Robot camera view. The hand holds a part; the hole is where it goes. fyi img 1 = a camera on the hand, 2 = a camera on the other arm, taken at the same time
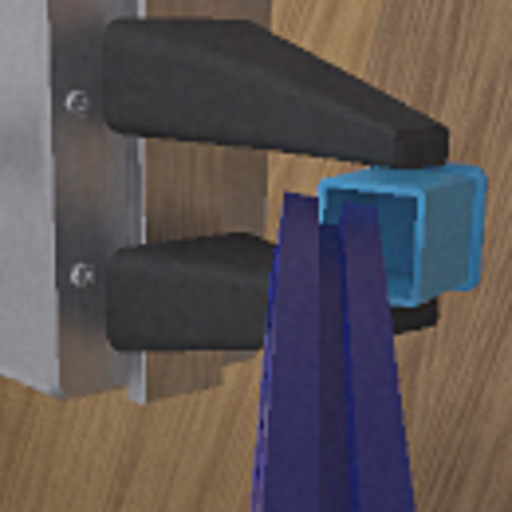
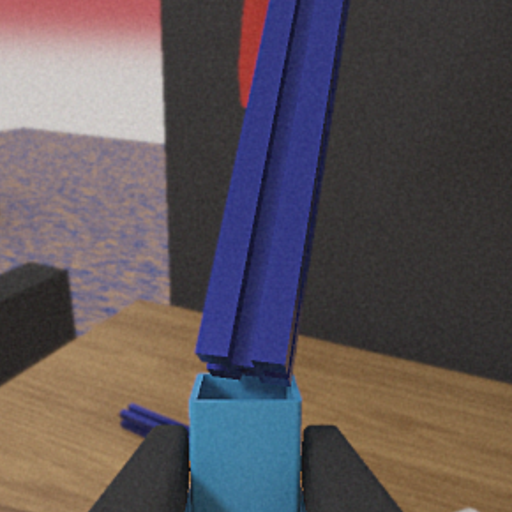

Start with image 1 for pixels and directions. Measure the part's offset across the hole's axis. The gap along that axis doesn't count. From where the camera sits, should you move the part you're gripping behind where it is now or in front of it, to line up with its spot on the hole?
In front
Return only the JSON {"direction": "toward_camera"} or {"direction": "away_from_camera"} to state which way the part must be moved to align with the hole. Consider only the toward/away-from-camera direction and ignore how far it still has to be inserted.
{"direction": "toward_camera"}
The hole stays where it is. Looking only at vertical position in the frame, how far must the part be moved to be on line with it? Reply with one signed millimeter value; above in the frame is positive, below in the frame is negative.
-2.3 mm
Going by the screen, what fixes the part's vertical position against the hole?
Bring it lower
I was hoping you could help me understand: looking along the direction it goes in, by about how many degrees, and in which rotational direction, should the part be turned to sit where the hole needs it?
11° counterclockwise
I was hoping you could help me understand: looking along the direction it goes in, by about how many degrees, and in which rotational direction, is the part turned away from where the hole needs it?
11° clockwise
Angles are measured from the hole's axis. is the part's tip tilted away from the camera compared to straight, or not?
yes
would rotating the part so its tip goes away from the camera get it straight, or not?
no
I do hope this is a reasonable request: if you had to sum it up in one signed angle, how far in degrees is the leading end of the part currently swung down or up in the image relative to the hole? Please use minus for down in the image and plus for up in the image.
+20°
